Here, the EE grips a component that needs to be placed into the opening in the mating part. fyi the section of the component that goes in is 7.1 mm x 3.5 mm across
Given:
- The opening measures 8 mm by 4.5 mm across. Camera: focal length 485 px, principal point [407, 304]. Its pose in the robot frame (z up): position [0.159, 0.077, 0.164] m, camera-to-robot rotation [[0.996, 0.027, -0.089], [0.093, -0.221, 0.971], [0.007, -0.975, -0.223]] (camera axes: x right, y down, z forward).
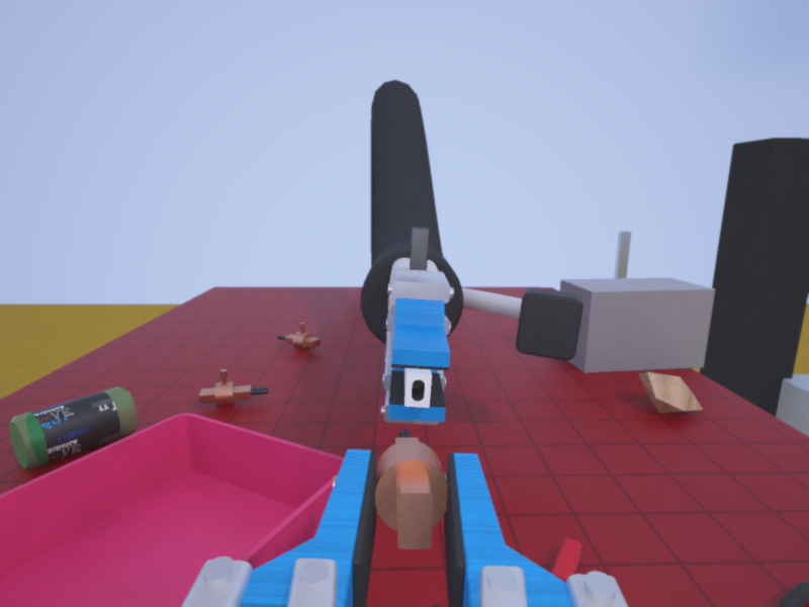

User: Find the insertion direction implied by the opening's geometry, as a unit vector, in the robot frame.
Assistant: [-0.10, 0.99, -0.03]
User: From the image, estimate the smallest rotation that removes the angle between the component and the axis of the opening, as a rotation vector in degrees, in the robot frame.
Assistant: [7, 1, -3]
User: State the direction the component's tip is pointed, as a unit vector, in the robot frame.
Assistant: [-0.14, 0.98, -0.15]
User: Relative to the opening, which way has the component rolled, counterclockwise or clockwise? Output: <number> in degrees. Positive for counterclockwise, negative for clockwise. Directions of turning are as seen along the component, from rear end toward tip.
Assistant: 2
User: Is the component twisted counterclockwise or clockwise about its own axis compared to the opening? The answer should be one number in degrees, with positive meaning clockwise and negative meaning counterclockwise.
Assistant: -2
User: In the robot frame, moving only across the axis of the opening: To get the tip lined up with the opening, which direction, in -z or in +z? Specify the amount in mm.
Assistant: +z, 6.5 mm
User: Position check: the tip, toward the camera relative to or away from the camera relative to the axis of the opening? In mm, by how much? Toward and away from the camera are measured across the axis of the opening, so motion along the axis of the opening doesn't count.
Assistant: away, 6.3 mm
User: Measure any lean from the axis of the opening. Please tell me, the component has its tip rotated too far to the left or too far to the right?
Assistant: Too far to the left.
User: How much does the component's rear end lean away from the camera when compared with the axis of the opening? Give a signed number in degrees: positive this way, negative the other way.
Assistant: -7
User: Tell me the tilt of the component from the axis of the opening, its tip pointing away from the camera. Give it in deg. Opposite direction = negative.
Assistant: 7
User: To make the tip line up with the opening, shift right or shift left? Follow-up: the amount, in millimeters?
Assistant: right, 5.0 mm
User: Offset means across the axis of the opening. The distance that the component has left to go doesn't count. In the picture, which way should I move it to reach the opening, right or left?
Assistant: right
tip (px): [404, 440]
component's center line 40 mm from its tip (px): [413, 505]
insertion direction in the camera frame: [-0.01, -0.20, 0.98]
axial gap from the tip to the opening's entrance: 24.4 mm
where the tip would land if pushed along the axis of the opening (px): [404, 407]
